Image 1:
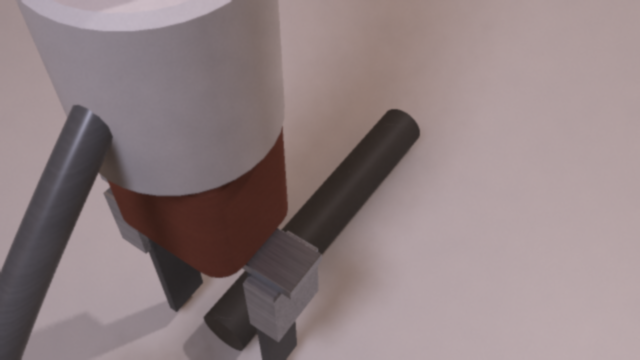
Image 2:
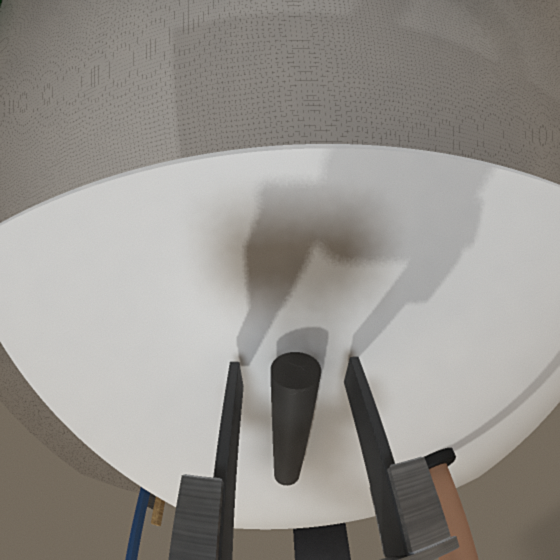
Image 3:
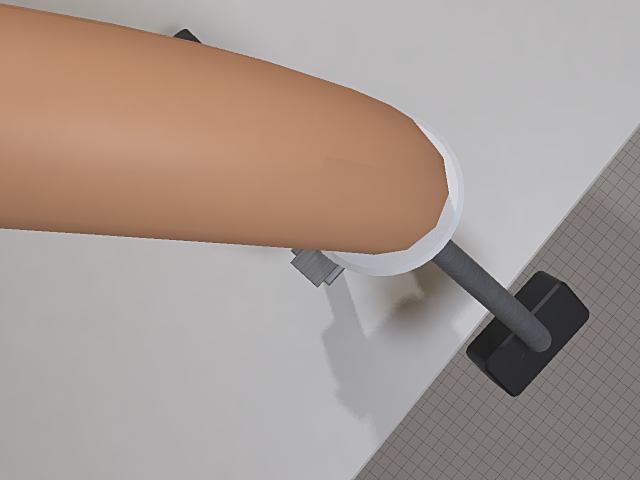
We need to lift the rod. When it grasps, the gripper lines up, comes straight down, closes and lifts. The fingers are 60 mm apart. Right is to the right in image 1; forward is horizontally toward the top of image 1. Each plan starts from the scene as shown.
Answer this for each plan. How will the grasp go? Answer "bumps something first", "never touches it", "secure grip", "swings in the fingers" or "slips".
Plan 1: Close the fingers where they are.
secure grip
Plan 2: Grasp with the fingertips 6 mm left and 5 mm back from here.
secure grip
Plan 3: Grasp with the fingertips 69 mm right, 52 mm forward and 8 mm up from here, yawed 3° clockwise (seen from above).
bumps something first
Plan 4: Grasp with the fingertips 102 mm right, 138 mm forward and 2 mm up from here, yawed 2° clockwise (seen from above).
secure grip
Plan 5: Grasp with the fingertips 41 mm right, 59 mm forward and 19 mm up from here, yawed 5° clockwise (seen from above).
never touches it
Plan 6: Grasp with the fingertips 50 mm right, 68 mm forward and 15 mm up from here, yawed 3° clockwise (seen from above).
slips
